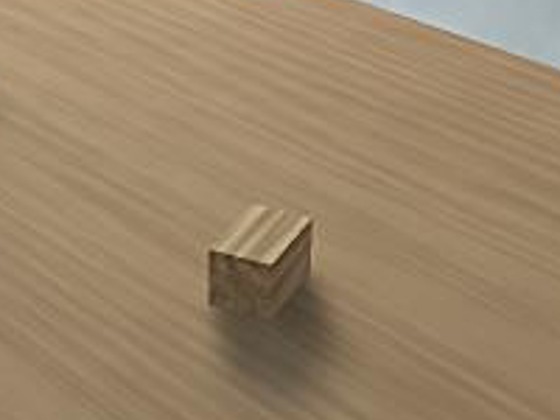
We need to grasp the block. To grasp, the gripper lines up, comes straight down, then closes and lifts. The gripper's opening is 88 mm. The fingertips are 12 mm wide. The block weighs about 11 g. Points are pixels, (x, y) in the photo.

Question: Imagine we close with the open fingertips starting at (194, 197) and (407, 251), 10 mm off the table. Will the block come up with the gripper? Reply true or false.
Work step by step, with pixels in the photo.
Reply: Way in: clear.
Between the pads: nothing. They close 8 mm to the side of it.
Answer: false
